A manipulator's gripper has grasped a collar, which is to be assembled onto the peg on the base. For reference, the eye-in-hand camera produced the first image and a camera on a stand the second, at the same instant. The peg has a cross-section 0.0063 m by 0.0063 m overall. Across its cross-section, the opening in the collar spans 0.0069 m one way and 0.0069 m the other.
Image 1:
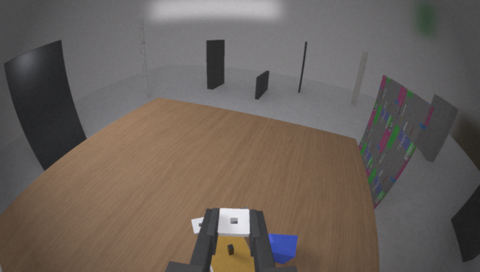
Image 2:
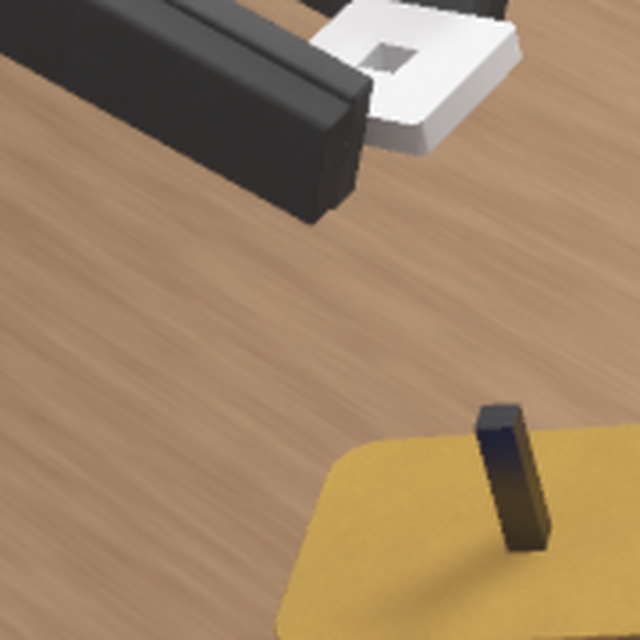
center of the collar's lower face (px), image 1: (234, 223)
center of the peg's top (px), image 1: (230, 246)
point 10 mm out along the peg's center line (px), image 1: (230, 243)
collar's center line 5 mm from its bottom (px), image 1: (234, 221)
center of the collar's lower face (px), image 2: (395, 91)
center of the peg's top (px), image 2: (497, 415)
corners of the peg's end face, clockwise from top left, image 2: (481, 405), (520, 402), (513, 426), (473, 429)
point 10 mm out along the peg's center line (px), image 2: (483, 365)
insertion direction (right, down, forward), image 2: [0.10, 0.79, 0.61]
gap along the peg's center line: 62.7 mm
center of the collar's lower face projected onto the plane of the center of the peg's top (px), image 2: (486, 428)
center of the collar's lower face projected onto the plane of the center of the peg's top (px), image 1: (233, 246)

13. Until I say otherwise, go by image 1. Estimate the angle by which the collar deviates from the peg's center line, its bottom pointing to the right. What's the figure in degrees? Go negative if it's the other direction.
0

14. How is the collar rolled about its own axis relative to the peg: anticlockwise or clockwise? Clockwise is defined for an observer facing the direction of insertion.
clockwise

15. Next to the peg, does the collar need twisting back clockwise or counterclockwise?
counterclockwise

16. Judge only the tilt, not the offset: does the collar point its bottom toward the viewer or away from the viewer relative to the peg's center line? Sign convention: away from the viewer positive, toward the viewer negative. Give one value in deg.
-3

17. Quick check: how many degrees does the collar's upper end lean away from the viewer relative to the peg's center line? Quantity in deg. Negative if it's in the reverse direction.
3

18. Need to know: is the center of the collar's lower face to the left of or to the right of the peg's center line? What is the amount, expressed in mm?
right, 3.5 mm

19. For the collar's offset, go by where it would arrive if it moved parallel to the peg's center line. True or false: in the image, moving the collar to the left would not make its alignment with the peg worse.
True
